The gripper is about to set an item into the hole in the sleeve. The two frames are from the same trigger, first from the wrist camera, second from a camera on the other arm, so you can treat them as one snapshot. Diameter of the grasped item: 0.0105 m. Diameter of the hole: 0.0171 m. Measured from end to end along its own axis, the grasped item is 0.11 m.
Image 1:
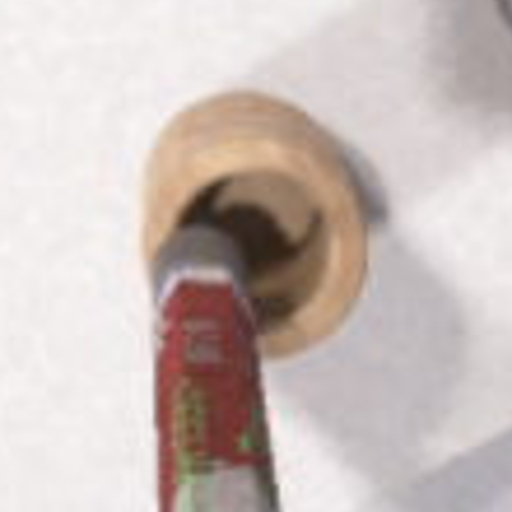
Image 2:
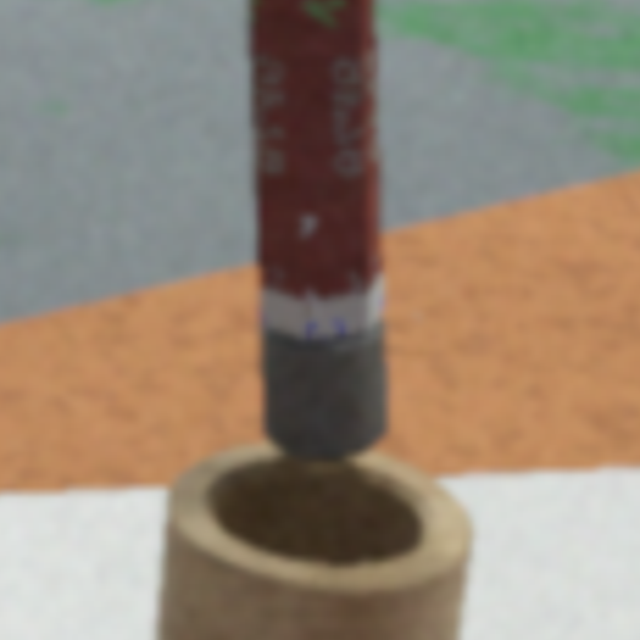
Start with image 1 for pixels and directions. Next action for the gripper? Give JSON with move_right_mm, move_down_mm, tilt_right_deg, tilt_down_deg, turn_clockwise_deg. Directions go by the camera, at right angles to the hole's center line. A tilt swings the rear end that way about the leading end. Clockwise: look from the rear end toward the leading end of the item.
{"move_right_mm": 6.2, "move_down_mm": -1.3, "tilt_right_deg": -1, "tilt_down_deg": -7, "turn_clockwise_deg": 0}
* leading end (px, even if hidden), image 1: (198, 268)
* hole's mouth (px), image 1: (254, 250)
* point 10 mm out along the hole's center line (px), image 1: (258, 274)
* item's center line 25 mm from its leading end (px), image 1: (207, 369)
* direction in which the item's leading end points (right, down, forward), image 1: [0.07, -0.18, 0.98]
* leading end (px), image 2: (326, 440)
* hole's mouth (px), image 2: (320, 508)
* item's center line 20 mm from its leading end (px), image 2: (318, 209)
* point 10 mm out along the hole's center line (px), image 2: (333, 394)
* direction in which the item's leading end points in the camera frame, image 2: [0.03, 0.97, 0.25]
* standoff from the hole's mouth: 3.0 mm
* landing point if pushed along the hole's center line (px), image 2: (322, 473)
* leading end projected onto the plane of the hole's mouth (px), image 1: (197, 261)
